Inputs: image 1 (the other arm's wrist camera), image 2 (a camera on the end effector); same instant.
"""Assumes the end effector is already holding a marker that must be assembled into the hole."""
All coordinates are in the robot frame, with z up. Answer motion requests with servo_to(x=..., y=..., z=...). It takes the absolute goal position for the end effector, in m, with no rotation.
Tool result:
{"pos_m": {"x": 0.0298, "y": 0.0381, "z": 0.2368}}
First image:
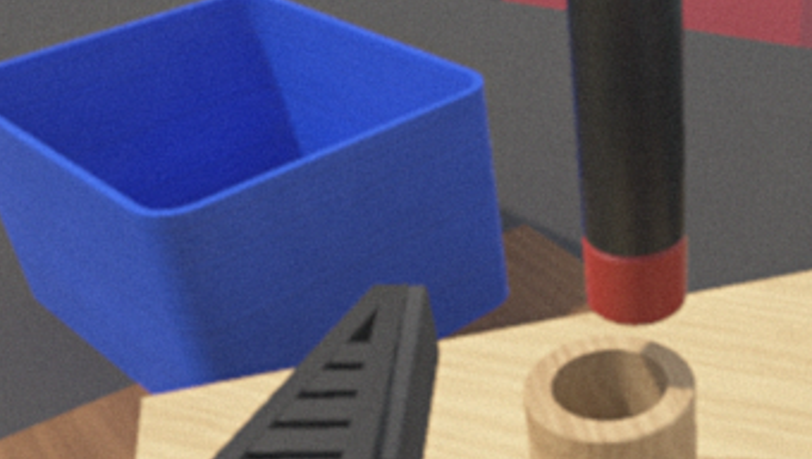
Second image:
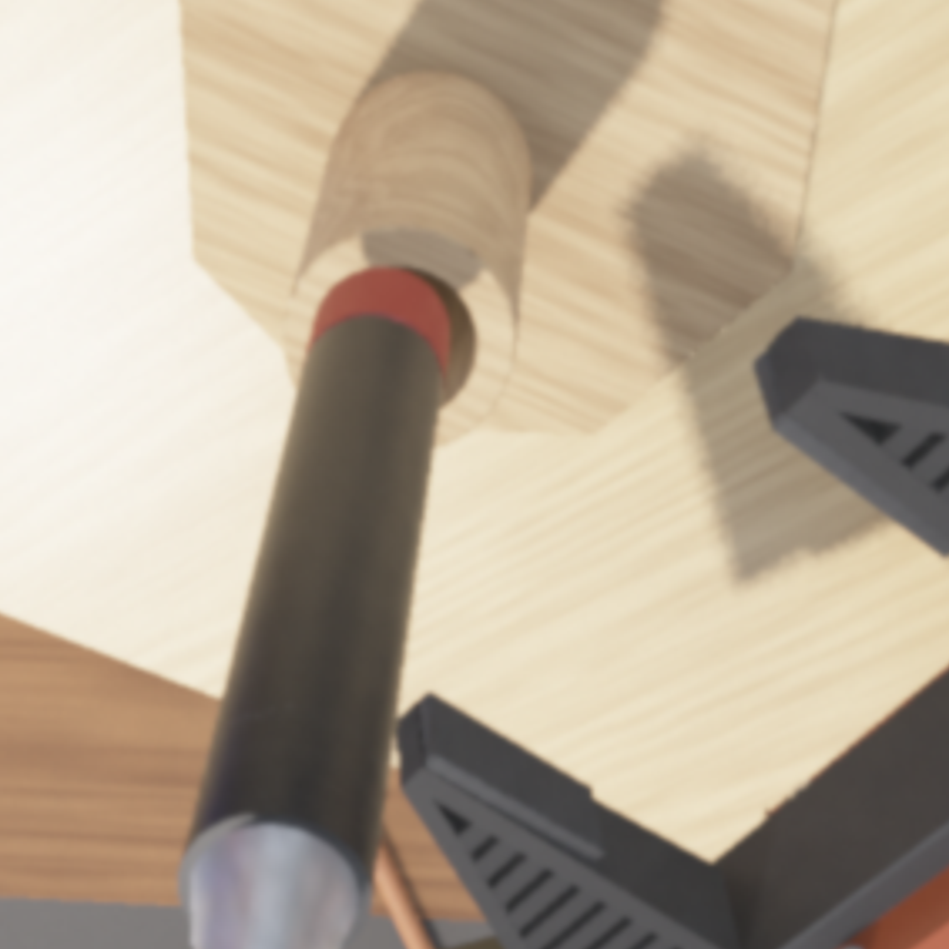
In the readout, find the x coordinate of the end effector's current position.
0.0298
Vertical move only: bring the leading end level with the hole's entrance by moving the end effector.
servo_to(x=0.0298, y=0.0381, z=0.2247)
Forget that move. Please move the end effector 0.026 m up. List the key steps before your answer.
Now at {"x": 0.0298, "y": 0.0381, "z": 0.2368}
Move by {"x": 0.0000, "y": 0.0000, "z": 0.0260}
x: 0.0298 + 0.0000 = 0.0298
y: 0.0381 + 0.0000 = 0.0381
z: 0.2368 + 0.0260 = 0.2628
Answer: servo_to(x=0.0298, y=0.0381, z=0.2628)
